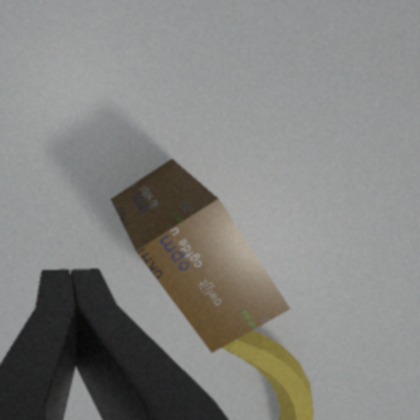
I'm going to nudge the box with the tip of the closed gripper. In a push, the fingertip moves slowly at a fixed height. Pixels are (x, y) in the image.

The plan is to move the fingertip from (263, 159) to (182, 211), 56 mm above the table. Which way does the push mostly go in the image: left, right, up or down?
left

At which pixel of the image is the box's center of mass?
(190, 247)

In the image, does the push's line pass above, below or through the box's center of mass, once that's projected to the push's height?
Above it

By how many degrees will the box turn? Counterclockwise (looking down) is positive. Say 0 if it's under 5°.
29
